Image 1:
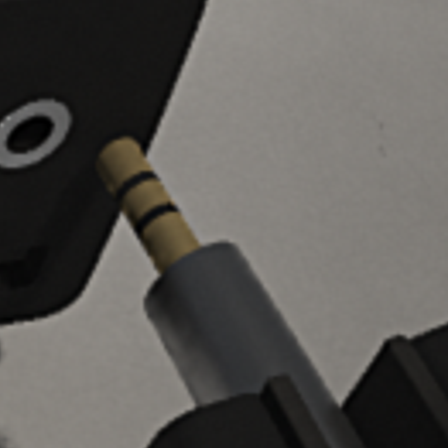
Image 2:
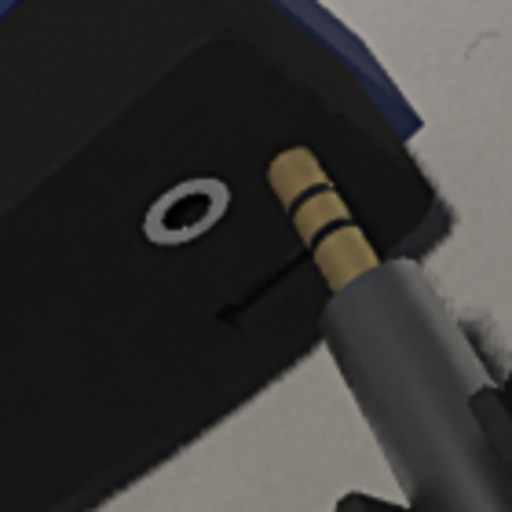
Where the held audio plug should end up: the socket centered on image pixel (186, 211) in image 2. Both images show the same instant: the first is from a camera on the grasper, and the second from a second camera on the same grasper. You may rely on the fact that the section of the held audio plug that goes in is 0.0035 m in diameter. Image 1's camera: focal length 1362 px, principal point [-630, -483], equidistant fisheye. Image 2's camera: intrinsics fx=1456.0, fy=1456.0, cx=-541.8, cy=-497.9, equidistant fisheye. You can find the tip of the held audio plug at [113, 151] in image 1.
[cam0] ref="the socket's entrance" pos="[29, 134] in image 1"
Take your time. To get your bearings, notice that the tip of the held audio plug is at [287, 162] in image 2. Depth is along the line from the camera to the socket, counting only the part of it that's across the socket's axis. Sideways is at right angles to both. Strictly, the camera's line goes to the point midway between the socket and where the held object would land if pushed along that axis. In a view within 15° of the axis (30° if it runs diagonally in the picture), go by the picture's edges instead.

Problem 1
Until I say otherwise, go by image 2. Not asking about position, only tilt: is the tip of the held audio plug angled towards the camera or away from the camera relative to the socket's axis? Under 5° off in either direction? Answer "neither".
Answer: neither
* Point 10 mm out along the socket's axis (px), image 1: [82, 228]
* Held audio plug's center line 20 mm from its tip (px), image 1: [229, 343]
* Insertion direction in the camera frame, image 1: [0.00, -0.29, 0.96]
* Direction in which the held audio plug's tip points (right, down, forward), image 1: [0.00, -0.29, 0.96]
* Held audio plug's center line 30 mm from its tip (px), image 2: [476, 488]
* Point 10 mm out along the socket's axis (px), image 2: [237, 311]
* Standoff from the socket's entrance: 1 mm
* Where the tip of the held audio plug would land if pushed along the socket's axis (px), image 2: [281, 152]
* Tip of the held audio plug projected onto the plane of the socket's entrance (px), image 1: [107, 142]

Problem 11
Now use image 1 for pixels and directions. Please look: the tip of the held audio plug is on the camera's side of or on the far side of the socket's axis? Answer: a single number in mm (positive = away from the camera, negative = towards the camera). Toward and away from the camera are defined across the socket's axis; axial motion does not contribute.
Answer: +6

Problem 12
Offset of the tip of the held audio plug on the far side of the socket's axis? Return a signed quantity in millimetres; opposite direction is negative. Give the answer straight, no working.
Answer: +6
